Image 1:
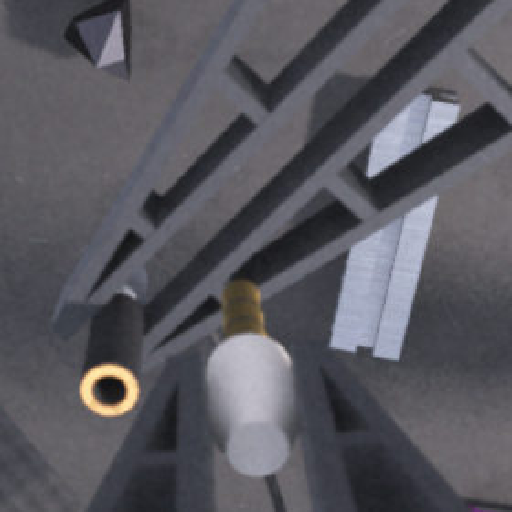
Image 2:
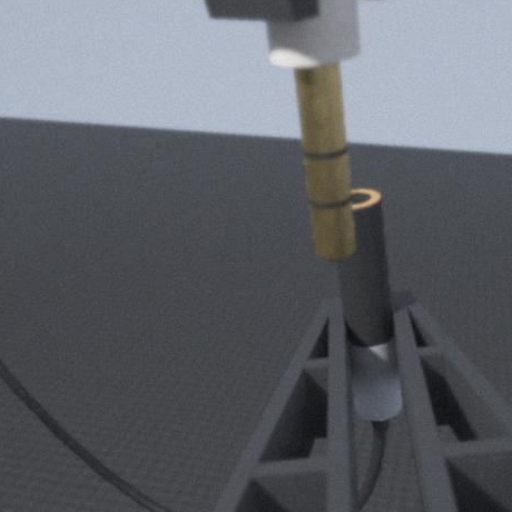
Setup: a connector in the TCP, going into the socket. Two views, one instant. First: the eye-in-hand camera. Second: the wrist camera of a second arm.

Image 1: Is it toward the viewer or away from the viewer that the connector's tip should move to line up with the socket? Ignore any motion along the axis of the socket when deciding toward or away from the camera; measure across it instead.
Away

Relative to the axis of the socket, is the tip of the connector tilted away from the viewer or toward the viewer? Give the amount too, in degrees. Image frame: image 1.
2° away
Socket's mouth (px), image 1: (109, 390)
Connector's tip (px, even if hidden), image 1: (240, 295)
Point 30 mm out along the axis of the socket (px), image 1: (98, 485)
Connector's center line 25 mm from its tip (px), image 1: (247, 358)
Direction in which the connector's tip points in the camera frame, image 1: [-0.03, -0.41, 0.91]
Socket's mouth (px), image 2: (354, 198)
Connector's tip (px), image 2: (335, 254)
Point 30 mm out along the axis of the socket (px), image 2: (336, 37)
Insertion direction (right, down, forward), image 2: [0.12, 0.88, 0.47]
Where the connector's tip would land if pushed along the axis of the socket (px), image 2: (337, 268)
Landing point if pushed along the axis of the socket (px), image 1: (239, 289)

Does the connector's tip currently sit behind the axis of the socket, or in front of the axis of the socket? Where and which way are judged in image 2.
In front

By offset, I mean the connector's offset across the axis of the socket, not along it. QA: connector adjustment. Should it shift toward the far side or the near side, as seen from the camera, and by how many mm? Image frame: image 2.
Far side, 29.5 mm
